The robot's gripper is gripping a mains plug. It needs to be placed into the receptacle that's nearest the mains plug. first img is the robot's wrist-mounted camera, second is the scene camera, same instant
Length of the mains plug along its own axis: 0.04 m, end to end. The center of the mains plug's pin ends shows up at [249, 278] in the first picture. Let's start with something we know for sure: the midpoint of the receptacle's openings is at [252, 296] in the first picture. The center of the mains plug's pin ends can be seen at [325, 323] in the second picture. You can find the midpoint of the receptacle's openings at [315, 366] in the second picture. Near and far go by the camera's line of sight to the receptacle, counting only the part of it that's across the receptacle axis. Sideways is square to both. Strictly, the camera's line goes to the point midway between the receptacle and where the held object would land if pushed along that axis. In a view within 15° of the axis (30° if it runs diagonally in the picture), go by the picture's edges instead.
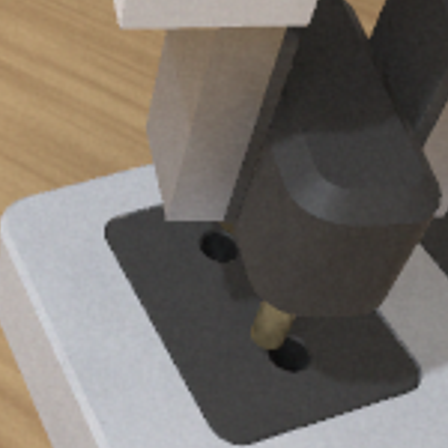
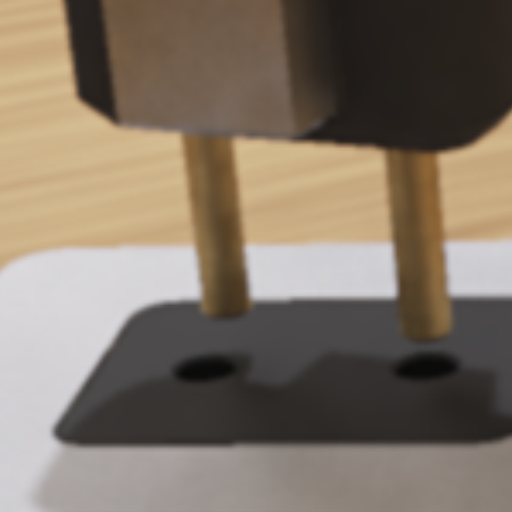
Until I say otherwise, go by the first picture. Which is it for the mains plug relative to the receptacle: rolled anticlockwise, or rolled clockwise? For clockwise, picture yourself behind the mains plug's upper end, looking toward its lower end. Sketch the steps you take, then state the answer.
Across its lower end, its midline runs from [234, 278] to [264, 277]
Matched to the receptacle, that would run from [236, 282] to [262, 274]
So it's rolled about 17° clockwise
Final answer: Clockwise

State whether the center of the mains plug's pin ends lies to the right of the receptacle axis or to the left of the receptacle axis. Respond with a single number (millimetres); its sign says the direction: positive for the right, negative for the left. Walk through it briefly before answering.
Lower end at [249, 278], receptacle at [252, 296]
Gap along the axis ≈ 3.6 mm
Pushed straight in, it lands at [243, 292]
Its miss has a component of 10.0 px to the left
Scale that way ≈ 7.44 px/mm
Offset = 10.0 / 7.44 = 1.3 mm
Final answer: -1.3

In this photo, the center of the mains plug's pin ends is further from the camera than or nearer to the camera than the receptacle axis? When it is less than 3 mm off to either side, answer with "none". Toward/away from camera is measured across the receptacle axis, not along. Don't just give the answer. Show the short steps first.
The first picture: lower end at [249, 278], receptacle at [252, 296]
The second picture: lower end at [325, 323], receptacle at [315, 366]
Let g be the gap along the axis, d the offset away from the first picture's camera, and s the offset to the right in the first picture
s ≈ -1.3 mm
In the first picture it looks 2.3 mm out along the axis: 0.6 g + 0.8 d + 0.01 s = 2.3
In the second picture it looks 3.5 mm out along the axis: 0.92 g - 0.34 d - 0.19 s = 3.5
Solving: g = 3.6 mm, d = 0.2 mm
Final answer: none
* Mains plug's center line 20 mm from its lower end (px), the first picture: [284, 188]
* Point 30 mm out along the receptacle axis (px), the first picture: [308, 159]
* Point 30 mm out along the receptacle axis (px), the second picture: [278, 22]
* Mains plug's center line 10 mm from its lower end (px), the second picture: [313, 211]
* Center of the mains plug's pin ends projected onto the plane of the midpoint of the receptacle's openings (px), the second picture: [329, 362]

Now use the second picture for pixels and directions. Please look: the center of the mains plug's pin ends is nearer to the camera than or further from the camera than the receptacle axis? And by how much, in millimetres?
0.5 mm further
